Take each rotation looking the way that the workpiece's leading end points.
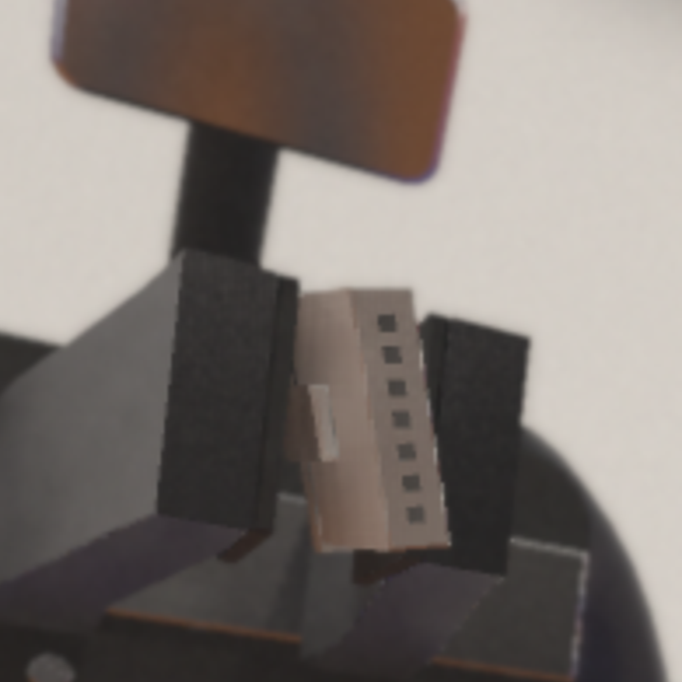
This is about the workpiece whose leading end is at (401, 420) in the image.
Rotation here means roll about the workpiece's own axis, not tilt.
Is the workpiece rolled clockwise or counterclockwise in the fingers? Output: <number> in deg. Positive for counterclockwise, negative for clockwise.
-16
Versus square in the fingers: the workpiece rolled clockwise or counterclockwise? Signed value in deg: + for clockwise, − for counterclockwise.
16
